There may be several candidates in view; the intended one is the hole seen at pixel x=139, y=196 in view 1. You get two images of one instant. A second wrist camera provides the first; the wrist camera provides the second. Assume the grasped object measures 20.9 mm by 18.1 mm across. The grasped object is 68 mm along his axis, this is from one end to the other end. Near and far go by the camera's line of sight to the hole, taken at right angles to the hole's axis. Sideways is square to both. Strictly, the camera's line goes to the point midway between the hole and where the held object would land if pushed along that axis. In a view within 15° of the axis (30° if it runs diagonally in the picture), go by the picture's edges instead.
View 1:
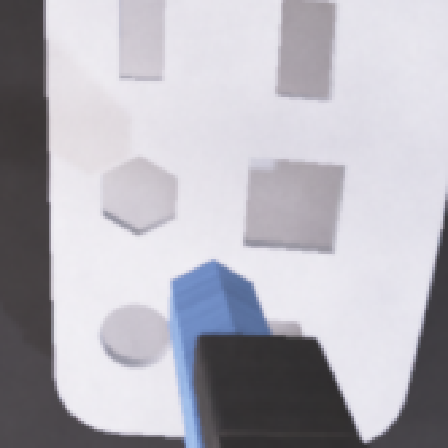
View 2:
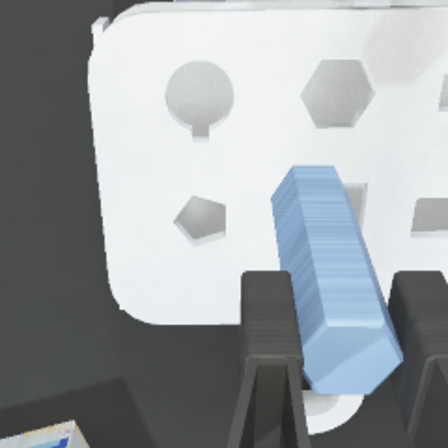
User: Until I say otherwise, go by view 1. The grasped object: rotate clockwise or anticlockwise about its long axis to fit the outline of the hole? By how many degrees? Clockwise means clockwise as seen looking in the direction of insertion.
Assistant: 0 deg
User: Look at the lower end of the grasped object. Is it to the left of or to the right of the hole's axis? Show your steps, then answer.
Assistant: Tip at (209, 300), hole at (139, 196)
Gap along the axis ≈ 35.2 mm
Pushed straight in, it lands at (206, 242)
Its miss has a component of 69.5 px to the right
Scale that way ≈ 3.91 px/mm
Offset = 69.5 / 3.91 = 17.8 mm
=> right
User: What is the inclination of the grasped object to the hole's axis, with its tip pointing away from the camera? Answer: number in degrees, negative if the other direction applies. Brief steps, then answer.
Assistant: If it were straight, the grasped object would be seen about 25° from end-on
It's seen about 27° from end-on
Its rear end leans 27 - 25 = 2° further from the camera, so its tip points nearer to the camera
=> -2
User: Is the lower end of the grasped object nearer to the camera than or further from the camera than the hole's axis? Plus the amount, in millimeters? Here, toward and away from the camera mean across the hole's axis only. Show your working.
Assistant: View 1: tip at (209, 300), hole at (139, 196)
View 2: tip at (309, 195), hole at (337, 94)
Let g be the gap along the axis, d the offset away from view 1's camera, and s the offset to the right in view 1
s ≈ 17.8 mm
In view 1 it looks 19.8 mm out along the axis: 0.32 g + 0.94 d - 0.13 s = 19.8
In view 2 it looks 15.9 mm out along the axis: 0.28 g - 0.61 d + 0.74 s = 15.9
Solving: g = 35.0 mm, d = 11.6 mm
=> 11.6 mm further
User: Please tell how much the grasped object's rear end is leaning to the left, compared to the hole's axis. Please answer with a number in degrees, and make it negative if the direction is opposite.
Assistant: -5
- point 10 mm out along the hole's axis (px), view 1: (136, 209)
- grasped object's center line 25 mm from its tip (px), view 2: (321, 243)
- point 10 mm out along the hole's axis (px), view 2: (343, 103)
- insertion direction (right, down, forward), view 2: [0.00, -0.54, 0.84]
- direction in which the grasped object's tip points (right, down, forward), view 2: [0.02, -0.62, 0.78]
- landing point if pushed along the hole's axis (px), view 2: (294, 154)
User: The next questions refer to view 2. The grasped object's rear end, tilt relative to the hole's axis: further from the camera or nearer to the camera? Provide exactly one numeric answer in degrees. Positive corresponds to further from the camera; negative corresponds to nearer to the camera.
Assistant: 4
